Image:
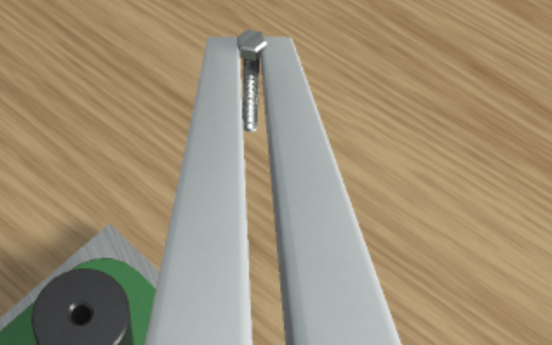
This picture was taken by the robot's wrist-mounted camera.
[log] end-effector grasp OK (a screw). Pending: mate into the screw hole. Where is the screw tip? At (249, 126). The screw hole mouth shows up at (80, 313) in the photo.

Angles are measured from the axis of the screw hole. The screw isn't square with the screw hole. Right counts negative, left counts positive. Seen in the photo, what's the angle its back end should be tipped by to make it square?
-1.8°

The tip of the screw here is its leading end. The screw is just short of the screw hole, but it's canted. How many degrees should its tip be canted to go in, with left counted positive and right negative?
+1.8°

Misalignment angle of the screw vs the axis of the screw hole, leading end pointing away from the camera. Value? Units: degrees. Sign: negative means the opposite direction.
-4.3

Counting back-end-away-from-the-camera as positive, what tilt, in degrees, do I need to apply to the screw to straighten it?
-4.3 degrees

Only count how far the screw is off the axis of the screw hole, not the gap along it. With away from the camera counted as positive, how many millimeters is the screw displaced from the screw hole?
30.5 mm

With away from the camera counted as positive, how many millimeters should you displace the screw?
-30.5 mm

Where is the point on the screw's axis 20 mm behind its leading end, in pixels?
(251, 57)

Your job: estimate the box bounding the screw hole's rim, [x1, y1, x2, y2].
[70, 303, 90, 322]

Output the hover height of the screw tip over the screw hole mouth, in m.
0.0104 m

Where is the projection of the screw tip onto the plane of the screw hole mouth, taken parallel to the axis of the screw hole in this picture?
(247, 155)
